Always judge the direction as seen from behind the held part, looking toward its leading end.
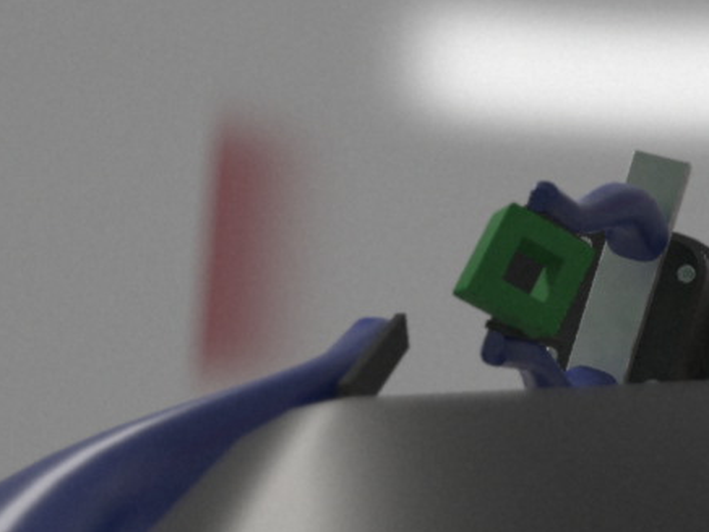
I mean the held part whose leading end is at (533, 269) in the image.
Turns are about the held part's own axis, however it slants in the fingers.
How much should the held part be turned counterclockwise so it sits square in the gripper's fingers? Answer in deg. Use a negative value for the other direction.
-11
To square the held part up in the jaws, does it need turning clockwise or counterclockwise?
Clockwise
